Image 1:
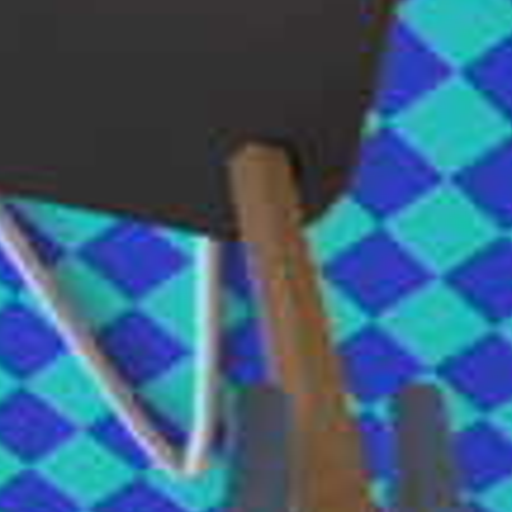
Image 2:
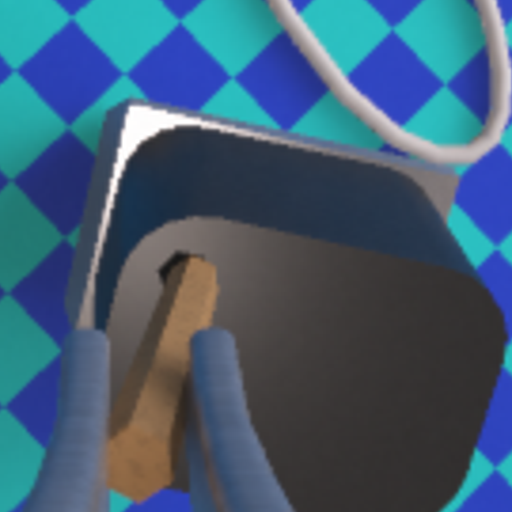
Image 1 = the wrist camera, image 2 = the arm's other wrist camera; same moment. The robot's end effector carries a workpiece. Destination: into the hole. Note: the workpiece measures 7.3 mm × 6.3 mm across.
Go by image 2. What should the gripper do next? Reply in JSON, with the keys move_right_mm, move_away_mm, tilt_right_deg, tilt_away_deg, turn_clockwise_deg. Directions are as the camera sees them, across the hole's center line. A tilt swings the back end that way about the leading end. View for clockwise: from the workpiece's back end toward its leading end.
{"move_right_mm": -1.3, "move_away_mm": -0.5, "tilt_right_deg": 6, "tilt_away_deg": 12, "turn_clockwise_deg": -10}
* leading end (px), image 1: (259, 169)
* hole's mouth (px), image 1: (271, 169)
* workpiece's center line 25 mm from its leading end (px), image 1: (285, 292)
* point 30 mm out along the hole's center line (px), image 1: (266, 269)
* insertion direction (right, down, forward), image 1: [-0.01, -0.24, 0.97]
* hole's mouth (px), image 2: (184, 275)
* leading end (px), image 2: (194, 279)
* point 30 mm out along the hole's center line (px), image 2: (196, 374)
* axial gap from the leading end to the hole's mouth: 0.8 mm
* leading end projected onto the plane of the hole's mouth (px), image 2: (194, 277)
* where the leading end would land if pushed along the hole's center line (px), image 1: (259, 166)
